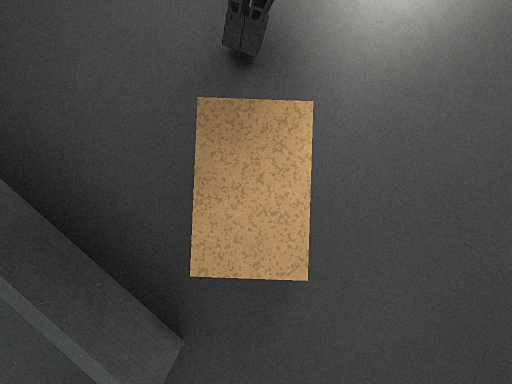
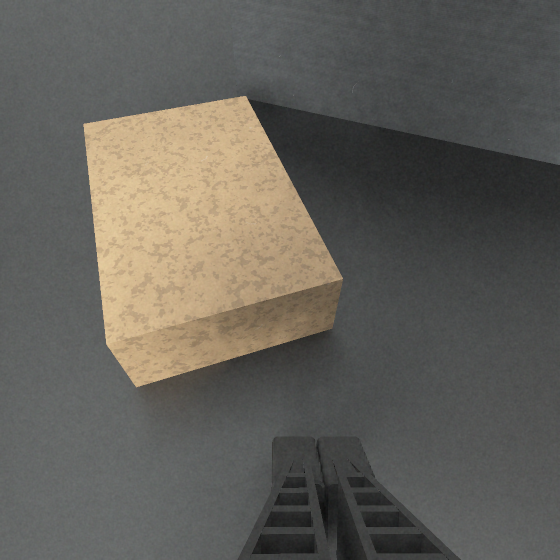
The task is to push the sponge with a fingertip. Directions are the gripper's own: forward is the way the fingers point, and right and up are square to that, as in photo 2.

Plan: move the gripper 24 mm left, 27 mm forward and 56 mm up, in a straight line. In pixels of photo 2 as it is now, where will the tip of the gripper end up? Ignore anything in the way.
(231, 240)

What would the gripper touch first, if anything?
The sponge

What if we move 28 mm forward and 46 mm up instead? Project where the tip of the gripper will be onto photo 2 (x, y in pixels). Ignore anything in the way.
(309, 273)

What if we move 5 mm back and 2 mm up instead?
(318, 469)
